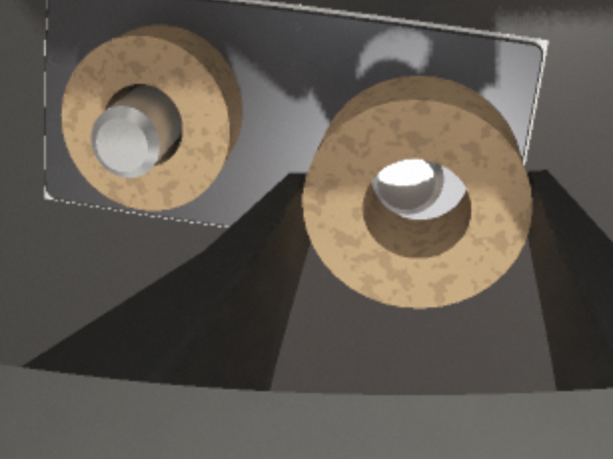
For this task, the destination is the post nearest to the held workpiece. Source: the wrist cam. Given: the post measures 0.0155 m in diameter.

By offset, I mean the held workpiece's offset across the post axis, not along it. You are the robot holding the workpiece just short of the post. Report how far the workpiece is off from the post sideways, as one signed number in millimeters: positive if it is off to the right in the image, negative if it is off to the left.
+2.8 mm
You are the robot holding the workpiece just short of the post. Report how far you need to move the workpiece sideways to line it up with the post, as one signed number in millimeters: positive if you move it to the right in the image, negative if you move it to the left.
-2.8 mm
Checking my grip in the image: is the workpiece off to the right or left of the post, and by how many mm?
Right, 2.8 mm
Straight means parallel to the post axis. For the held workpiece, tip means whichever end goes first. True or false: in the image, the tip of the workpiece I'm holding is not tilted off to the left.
True
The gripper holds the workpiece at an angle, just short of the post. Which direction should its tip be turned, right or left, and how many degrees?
Left, 5 degrees
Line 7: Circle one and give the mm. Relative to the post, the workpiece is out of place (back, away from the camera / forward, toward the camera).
Forward, toward the camera, 2.4 mm
